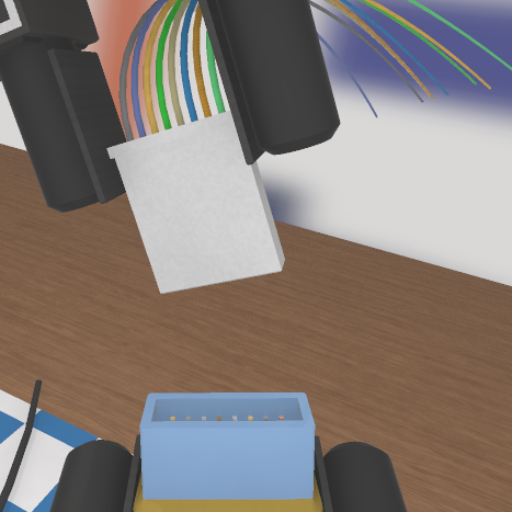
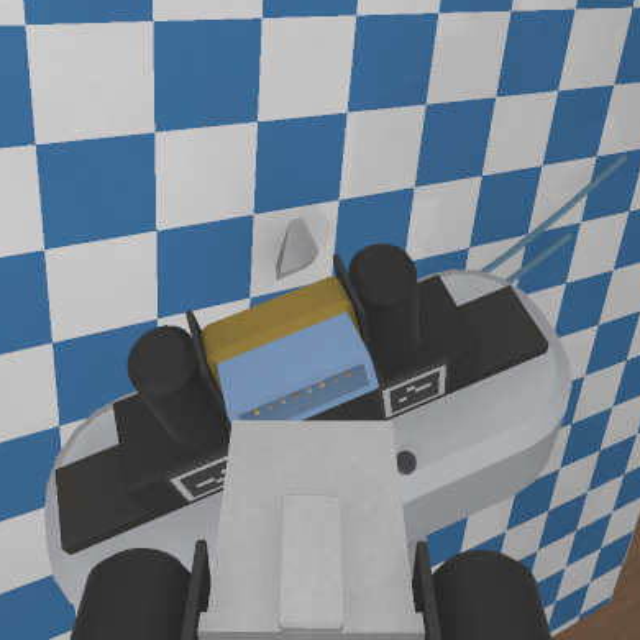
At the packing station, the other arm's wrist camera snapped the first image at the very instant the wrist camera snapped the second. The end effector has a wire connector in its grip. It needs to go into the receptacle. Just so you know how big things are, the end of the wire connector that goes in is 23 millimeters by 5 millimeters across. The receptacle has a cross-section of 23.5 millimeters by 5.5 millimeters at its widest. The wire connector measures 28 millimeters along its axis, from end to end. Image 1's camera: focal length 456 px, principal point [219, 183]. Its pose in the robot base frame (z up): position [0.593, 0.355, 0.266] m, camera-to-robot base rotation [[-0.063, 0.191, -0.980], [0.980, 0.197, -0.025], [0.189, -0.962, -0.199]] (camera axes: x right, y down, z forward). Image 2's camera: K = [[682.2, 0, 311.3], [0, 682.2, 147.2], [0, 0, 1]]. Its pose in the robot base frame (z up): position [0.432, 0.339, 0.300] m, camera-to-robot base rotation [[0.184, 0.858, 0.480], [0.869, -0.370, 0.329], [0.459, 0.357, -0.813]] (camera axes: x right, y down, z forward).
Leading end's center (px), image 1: [222, 277]
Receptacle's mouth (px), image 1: [227, 409]
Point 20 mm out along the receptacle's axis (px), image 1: [226, 291]
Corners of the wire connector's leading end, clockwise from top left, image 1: [170, 283], [285, 260], [282, 272], [160, 294]
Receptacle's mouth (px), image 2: [305, 399]
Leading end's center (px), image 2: [312, 431]
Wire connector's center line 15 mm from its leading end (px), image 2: [311, 529]
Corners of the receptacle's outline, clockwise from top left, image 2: [237, 415], [363, 363], [369, 384], [247, 436]
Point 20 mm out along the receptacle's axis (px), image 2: [339, 495]
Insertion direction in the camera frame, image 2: [-0.27, -0.40, 0.88]
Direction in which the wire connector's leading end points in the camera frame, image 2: [0.00, -0.47, 0.88]
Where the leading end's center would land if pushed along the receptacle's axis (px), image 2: [284, 352]
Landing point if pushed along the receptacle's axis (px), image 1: [223, 367]

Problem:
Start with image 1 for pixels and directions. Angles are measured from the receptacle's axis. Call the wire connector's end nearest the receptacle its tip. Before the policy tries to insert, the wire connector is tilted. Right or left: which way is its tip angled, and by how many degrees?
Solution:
Right, 16 degrees

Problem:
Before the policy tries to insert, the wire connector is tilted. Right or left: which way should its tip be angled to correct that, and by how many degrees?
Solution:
Left, 16 degrees

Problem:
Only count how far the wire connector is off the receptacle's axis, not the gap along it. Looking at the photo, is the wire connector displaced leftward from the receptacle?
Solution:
Yes

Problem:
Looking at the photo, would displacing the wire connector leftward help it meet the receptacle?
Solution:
No

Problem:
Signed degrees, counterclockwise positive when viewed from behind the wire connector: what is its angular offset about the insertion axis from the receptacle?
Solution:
-15

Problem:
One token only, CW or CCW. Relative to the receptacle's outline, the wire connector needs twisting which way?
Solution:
CCW

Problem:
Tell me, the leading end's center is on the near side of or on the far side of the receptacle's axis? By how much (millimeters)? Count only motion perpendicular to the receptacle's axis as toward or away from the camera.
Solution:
Far side, 12.1 mm

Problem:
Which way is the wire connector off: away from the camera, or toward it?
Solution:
away
